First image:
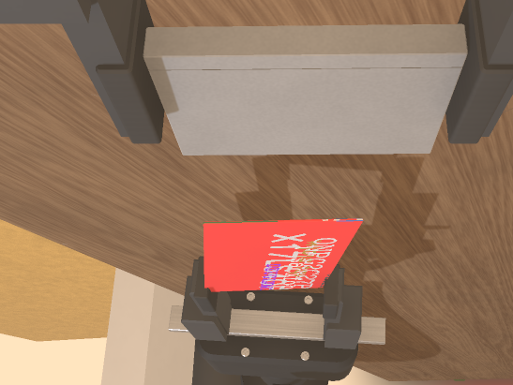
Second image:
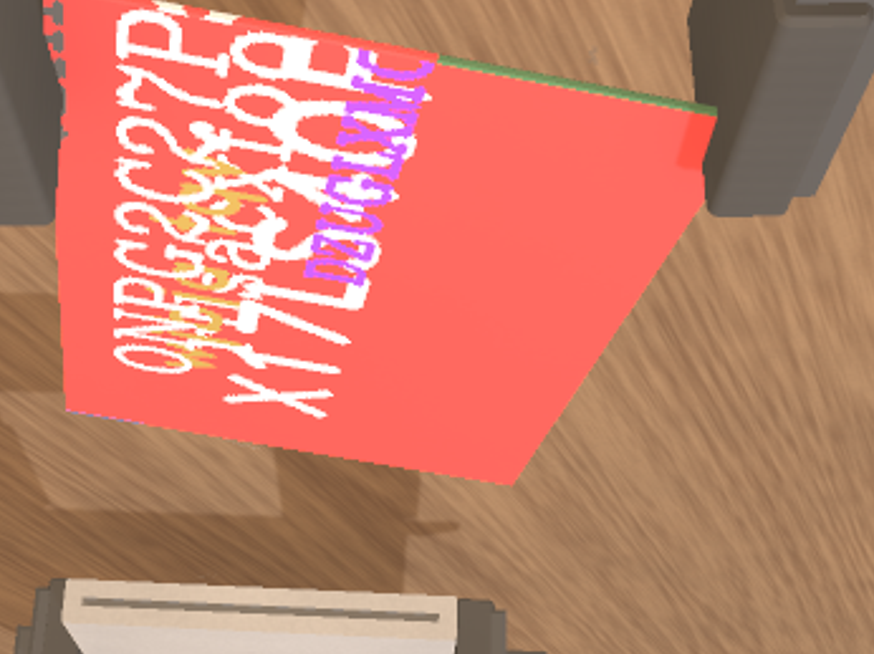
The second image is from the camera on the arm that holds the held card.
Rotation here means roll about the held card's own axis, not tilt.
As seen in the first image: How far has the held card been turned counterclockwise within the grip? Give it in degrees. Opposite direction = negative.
8
